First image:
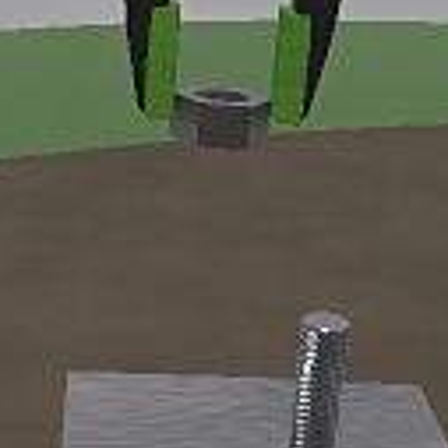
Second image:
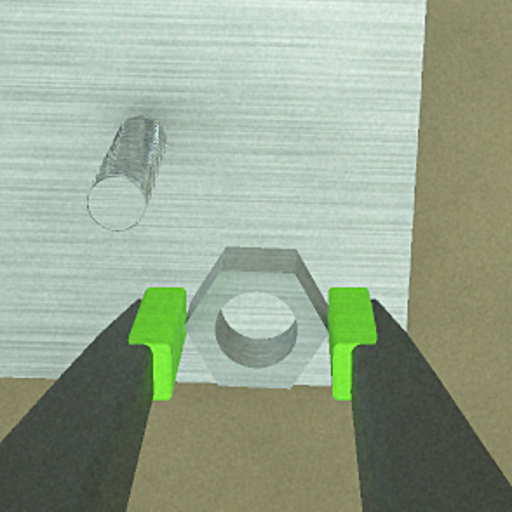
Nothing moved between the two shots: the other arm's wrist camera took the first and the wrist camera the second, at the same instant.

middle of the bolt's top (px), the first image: [326, 321]
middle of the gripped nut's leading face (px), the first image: [218, 139]
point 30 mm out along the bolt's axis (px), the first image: [340, 200]
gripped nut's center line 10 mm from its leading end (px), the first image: [222, 96]
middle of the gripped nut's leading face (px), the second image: [259, 303]
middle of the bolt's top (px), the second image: [116, 203]
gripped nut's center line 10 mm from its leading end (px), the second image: [256, 329]
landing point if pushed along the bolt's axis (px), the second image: [265, 211]
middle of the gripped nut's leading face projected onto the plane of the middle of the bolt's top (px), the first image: [205, 314]
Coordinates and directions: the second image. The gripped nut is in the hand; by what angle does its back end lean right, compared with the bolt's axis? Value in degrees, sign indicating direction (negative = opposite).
-2
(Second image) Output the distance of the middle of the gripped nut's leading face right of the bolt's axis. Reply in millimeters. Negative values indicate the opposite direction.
28.4
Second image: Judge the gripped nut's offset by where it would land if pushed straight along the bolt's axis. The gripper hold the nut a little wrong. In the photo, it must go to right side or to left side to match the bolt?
Left side
